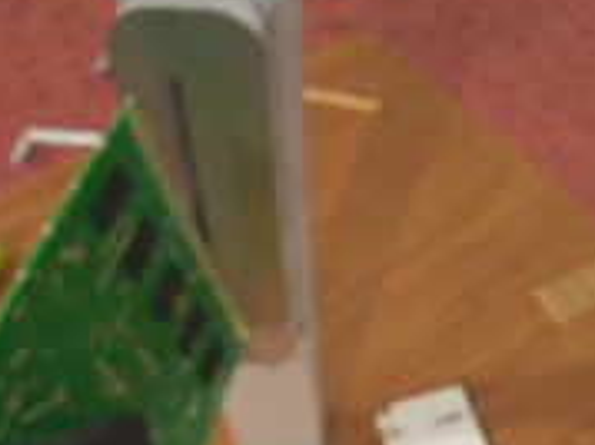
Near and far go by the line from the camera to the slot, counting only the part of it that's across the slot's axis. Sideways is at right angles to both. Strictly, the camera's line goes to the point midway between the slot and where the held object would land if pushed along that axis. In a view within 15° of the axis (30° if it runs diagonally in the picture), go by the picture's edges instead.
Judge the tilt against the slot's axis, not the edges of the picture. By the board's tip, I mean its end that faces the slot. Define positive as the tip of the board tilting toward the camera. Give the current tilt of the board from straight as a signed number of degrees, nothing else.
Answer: 9
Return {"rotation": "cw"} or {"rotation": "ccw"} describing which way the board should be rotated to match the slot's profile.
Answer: {"rotation": "cw"}
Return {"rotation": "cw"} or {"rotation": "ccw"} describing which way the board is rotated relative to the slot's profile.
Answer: {"rotation": "ccw"}
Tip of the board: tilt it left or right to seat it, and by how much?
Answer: Left by 10°
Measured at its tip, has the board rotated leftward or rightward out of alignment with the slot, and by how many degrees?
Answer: Rightward, 10°
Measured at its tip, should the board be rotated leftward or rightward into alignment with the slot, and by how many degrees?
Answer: Leftward, 10°
